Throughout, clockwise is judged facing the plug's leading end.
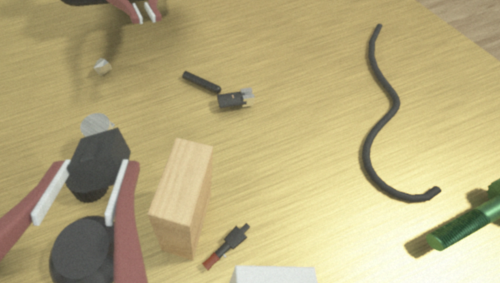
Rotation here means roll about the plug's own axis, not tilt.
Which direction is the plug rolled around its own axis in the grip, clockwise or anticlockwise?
clockwise

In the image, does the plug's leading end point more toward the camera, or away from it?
away

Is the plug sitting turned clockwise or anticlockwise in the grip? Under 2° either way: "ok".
clockwise
